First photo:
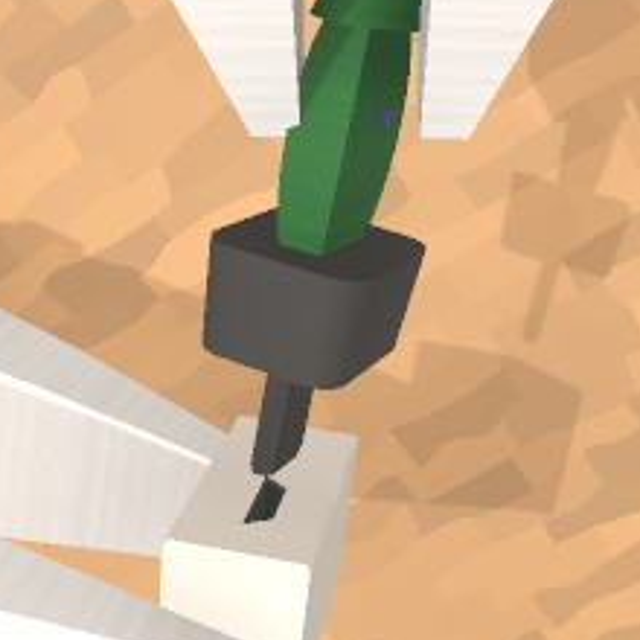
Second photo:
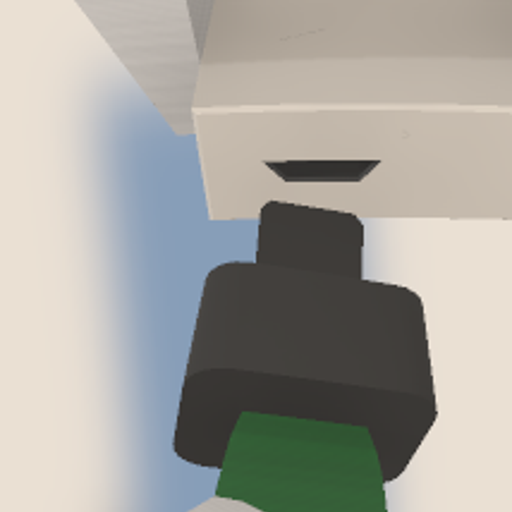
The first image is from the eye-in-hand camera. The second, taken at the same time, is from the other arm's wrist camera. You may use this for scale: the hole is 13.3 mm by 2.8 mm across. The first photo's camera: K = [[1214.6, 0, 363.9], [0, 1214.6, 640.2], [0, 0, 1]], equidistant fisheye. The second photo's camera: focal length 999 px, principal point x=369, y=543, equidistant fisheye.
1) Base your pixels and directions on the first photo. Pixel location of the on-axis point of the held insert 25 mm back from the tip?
x=312, y=288
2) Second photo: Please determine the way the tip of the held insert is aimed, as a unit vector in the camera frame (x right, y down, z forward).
[0.00, -0.92, 0.40]
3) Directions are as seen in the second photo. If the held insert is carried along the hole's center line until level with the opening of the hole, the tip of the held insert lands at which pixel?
x=312, y=177
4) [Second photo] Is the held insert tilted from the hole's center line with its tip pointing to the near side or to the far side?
near side
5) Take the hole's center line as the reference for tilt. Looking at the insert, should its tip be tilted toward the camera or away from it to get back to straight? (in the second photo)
away
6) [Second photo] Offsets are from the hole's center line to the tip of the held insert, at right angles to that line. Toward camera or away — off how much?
1.1 mm away from the camera.
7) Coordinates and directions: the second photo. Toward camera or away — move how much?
1.1 mm toward the camera.
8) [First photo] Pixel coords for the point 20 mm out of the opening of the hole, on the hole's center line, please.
x=282, y=365
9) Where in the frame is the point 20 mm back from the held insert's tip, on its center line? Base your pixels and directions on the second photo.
x=304, y=343
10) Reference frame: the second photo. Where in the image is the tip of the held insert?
x=310, y=212
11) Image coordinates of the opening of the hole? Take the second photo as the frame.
x=322, y=171
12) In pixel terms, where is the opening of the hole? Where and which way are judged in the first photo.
x=267, y=501
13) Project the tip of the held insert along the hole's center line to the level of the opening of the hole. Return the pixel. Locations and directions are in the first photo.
x=272, y=506
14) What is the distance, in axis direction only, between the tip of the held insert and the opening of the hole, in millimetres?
6.6
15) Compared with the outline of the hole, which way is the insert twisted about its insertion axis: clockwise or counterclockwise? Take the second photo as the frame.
It's twisted clockwise.
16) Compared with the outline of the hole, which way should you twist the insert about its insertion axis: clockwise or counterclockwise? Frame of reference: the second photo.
Twist it counterclockwise.
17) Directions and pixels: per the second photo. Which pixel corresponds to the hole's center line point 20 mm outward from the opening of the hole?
x=317, y=285
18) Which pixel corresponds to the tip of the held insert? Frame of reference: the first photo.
x=277, y=463
